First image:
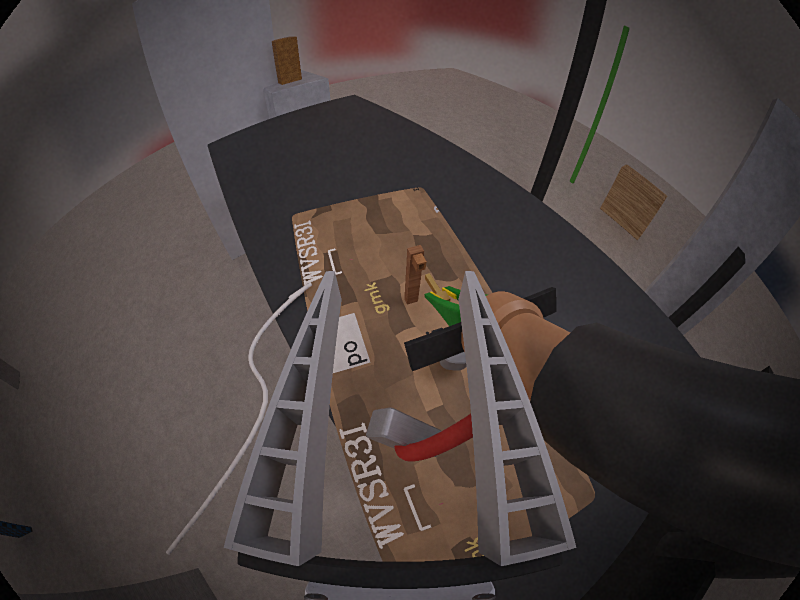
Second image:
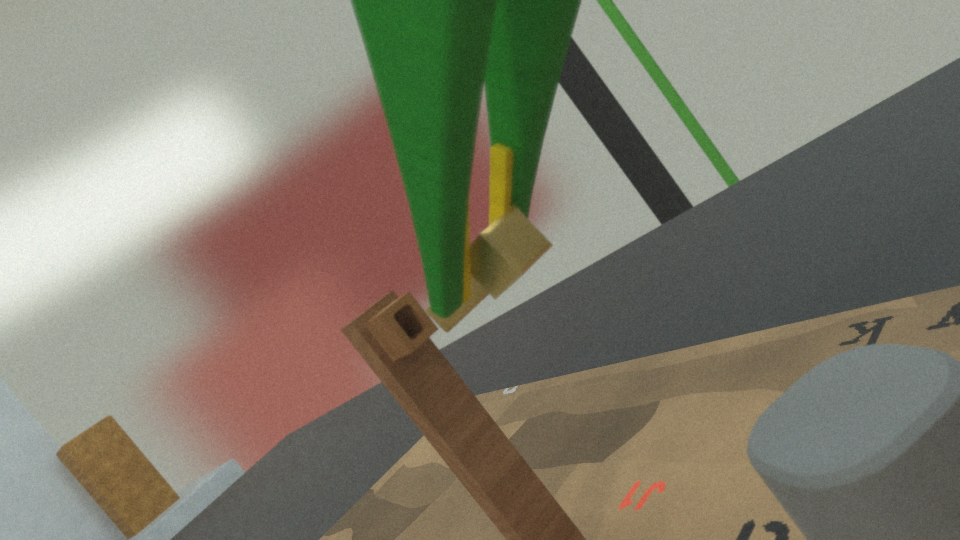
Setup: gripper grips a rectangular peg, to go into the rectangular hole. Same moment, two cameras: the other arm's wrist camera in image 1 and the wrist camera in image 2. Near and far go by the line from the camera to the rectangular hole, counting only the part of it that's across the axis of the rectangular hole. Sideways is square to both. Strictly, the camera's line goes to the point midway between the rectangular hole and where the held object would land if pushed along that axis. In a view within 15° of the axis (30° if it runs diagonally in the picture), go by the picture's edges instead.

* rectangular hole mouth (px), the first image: [421, 266]
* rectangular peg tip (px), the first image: [427, 276]
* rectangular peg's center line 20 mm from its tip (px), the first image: [435, 288]
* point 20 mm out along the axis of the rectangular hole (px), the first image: [428, 280]
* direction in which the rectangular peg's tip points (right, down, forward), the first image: [-0.35, -0.69, 0.64]
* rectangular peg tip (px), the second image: [442, 315]
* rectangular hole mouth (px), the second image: [410, 321]
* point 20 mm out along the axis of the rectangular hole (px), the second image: [442, 304]
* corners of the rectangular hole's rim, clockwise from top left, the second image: [392, 315], [408, 302], [427, 327], [411, 341]
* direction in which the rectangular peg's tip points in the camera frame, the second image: [-0.39, 0.41, 0.83]
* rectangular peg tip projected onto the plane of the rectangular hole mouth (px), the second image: [423, 325]
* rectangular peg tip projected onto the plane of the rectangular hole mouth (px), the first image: [423, 268]
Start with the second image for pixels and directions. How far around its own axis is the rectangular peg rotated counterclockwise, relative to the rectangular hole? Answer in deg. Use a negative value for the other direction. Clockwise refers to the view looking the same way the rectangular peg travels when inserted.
1.9
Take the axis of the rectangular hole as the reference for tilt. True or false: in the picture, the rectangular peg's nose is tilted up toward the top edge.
False
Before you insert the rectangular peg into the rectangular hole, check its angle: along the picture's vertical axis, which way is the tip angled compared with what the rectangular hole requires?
Down
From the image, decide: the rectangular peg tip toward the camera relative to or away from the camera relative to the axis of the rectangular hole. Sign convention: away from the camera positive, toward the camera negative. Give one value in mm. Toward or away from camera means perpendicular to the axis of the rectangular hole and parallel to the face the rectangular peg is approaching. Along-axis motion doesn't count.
2.8
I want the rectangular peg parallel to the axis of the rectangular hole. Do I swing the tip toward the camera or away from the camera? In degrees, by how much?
1.1 deg toward
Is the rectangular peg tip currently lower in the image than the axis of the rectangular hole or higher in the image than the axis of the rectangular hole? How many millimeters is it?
2.6 mm lower
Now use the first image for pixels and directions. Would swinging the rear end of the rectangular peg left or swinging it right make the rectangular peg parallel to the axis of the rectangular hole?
left
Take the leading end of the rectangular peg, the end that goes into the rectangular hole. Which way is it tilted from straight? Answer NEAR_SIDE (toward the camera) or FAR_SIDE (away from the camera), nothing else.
FAR_SIDE
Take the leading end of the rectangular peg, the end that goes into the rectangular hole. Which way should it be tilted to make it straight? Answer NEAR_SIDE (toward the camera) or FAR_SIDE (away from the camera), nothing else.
NEAR_SIDE
